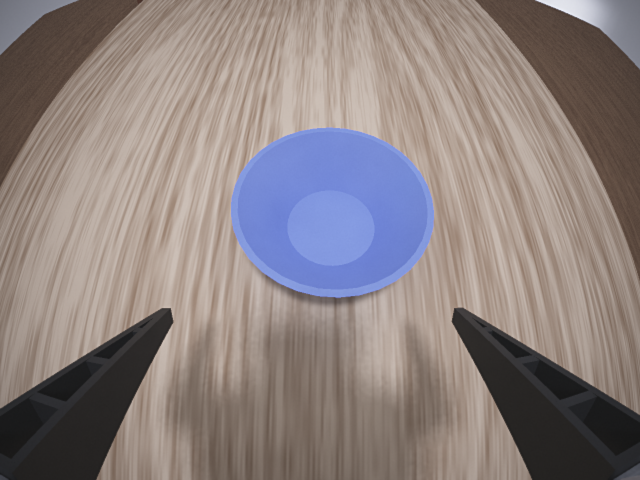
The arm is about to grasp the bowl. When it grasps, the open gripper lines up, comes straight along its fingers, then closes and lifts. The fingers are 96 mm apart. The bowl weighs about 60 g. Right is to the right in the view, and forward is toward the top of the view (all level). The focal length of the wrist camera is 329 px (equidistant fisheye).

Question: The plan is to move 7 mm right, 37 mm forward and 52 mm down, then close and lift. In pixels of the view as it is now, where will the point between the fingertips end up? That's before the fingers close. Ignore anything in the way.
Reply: [326, 275]

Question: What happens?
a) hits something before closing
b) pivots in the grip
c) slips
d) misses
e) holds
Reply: c

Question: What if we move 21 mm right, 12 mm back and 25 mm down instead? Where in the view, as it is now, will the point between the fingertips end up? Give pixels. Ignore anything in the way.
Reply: [365, 365]

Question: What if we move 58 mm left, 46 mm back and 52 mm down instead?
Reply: [188, 433]

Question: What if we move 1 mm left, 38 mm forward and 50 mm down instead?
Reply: [310, 271]

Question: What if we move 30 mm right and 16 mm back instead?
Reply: [406, 366]
